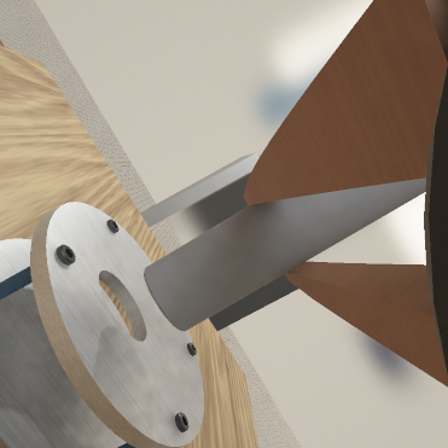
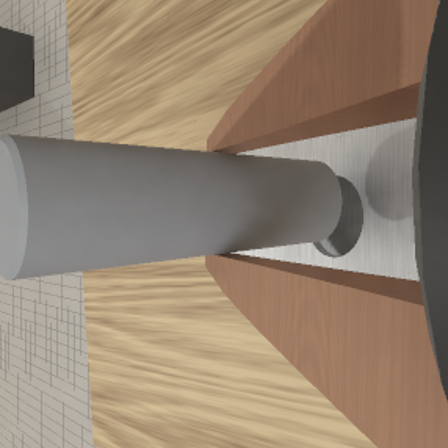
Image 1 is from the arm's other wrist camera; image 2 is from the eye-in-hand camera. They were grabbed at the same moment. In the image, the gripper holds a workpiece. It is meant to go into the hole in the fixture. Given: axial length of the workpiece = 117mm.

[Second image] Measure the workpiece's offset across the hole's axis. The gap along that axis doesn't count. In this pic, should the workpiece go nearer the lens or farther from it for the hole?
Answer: Farther
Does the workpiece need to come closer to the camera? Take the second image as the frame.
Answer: No.
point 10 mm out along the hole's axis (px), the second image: [319, 216]
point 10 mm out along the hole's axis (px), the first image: [145, 293]
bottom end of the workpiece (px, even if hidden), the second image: [315, 201]
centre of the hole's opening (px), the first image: [123, 305]
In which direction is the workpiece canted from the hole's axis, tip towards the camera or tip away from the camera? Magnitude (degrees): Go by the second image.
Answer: towards, 1°
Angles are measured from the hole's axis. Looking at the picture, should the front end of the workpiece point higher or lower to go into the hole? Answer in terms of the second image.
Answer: lower
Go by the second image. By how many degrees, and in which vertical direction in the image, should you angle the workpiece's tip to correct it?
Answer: 2° down
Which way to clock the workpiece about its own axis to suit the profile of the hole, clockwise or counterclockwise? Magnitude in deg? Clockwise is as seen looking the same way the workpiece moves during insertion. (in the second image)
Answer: counterclockwise, 2°
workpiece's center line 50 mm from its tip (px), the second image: [224, 203]
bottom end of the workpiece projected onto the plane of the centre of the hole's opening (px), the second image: [336, 202]
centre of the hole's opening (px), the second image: [333, 216]
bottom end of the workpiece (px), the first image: [164, 300]
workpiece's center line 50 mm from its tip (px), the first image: [274, 235]
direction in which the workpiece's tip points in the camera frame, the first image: [-0.86, 0.51, 0.05]
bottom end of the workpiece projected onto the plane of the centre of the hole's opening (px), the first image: [130, 318]
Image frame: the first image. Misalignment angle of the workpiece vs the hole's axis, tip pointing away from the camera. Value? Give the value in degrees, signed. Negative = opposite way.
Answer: 0
